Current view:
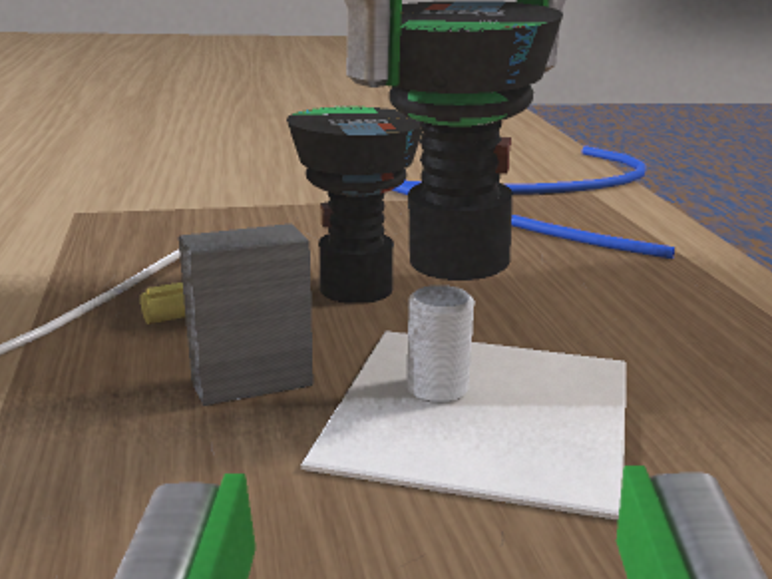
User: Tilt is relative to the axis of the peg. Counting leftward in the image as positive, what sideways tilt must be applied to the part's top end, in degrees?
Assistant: -2.6°
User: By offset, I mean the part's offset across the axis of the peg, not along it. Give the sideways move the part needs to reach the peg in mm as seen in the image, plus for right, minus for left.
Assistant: -5 mm
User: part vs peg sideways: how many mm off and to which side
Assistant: 5 mm, right
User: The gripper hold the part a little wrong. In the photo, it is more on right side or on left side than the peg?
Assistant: Right side
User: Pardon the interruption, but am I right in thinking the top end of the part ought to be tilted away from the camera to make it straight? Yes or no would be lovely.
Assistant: Yes
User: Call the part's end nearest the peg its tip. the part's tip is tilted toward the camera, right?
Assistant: no
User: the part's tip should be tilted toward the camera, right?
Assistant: yes
